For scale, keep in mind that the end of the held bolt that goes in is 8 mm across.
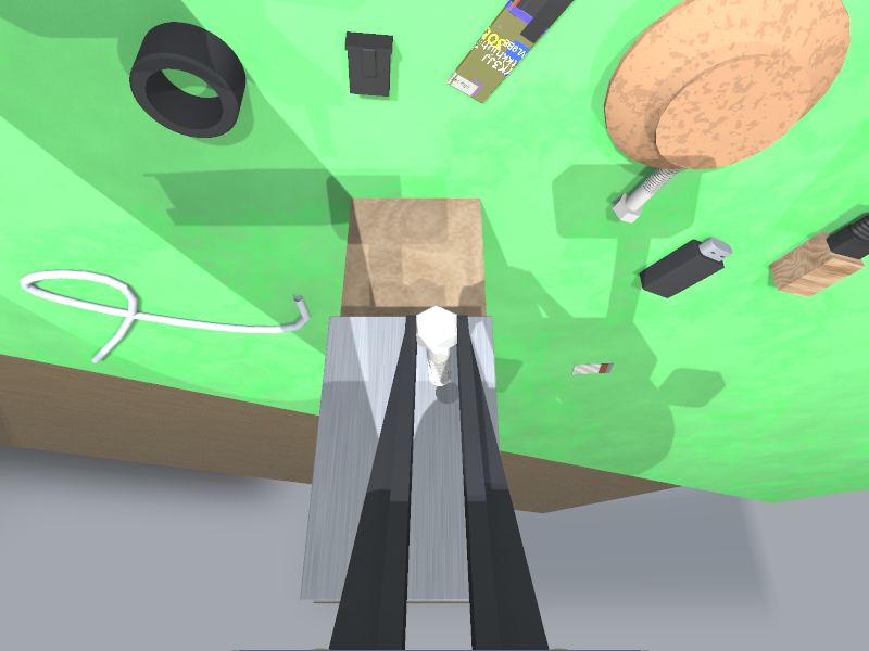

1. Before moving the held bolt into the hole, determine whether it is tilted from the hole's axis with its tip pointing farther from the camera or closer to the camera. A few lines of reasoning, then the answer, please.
Tip at (440, 376)
30 mm back along its center line: (437, 335)
If it were straight, that would be at (440, 339)
The difference has a component of 3.8 px farther from the camera
At about 2.82 px/mm, that's 3.8 / 2.82 = 1.3 mm
Its rear end leans asin(1.3 / 30) = 2° that way, so its tip points closer to the camera
So: closer
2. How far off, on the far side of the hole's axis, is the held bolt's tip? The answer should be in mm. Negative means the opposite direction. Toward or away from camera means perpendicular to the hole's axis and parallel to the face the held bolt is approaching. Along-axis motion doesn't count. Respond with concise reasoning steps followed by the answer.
Tip at (440, 376), hole at (447, 392)
Gap along the axis ≈ 7.3 mm
Pushed straight in, it lands at (439, 384)
Its miss has a component of 7.9 px farther from the camera
Scale that way ≈ 2.5 px/mm
Offset = 7.9 / 2.5 = 3.2 mm
So: 3.2
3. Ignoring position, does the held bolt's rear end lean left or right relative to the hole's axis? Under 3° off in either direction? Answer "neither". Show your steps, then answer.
Tip at (440, 376)
30 mm back along its center line: (437, 335)
If it were straight, that would be at (440, 339)
The difference has a component of 3.8 px left
At about 3.16 px/mm, that's 3.8 / 3.16 = 1.2 mm
Its rear end leans asin(1.2 / 30) = 2° that way, so its tip points right
So: neither
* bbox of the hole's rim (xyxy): [435, 381, 459, 403]
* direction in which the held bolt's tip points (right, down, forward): [0.04, 0.51, 0.86]
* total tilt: 3°
